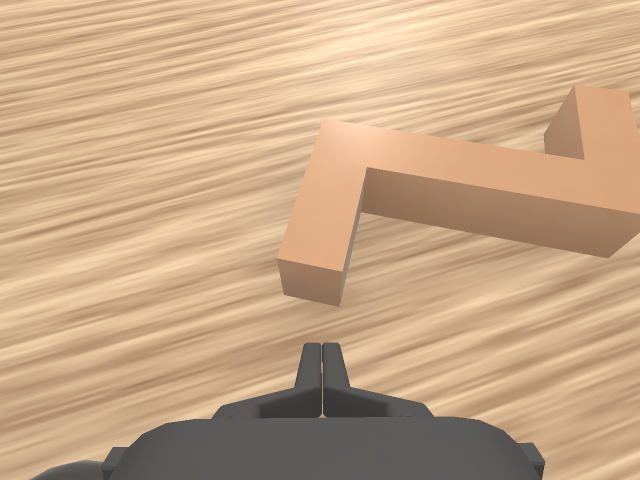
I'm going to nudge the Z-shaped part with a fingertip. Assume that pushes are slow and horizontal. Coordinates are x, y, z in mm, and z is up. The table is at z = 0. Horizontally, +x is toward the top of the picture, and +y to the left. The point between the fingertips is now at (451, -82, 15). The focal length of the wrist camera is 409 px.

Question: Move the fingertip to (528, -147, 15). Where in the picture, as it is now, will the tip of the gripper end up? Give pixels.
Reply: (475, 176)

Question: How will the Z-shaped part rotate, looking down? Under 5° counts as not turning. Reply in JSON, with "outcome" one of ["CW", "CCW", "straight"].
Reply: {"outcome": "straight"}

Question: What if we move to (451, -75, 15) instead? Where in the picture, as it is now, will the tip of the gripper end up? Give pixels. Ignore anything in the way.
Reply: (301, 356)

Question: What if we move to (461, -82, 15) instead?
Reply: (321, 326)
